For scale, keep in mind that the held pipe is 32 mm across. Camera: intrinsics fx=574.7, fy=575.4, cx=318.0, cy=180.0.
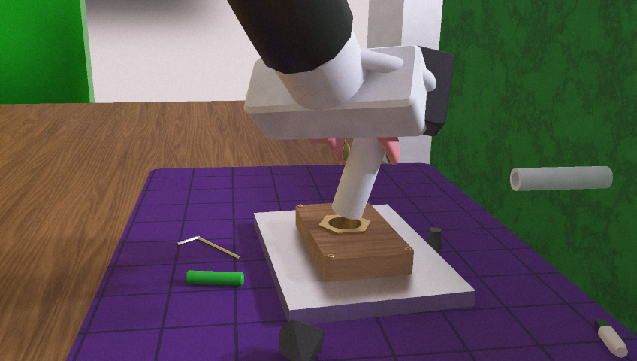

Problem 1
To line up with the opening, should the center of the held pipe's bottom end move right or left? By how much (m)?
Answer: 0.0015 m left
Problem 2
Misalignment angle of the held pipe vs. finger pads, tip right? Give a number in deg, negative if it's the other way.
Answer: -23.7
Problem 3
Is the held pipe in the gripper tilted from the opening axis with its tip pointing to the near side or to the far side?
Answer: far side
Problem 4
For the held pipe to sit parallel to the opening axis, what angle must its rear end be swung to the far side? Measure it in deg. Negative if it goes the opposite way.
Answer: 7.2
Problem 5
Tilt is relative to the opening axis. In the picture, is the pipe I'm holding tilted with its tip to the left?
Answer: Yes
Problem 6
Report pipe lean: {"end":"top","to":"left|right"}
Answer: {"end":"top","to":"right"}
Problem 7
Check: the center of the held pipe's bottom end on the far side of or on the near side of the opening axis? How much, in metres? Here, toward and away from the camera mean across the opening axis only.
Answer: Hard to tell from this view: somewhere between 0.0070 m to the near side and 0.0050 m to the far side. I'd look again from closer, or from another side.
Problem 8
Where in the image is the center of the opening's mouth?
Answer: [344, 222]
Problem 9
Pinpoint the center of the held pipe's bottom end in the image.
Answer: [346, 210]
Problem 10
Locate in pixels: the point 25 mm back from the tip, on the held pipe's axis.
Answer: [354, 189]
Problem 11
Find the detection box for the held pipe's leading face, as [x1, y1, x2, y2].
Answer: [331, 202, 362, 219]
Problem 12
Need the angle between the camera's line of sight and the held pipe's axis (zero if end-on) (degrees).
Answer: 63.3
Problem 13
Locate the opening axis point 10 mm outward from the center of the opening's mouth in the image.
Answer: [345, 213]
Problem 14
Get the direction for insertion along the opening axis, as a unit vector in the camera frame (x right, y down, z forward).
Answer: [-0.02, 0.95, 0.30]
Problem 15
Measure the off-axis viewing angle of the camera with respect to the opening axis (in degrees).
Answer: 68.2
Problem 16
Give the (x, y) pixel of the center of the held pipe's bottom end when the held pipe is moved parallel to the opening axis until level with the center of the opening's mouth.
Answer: [346, 222]
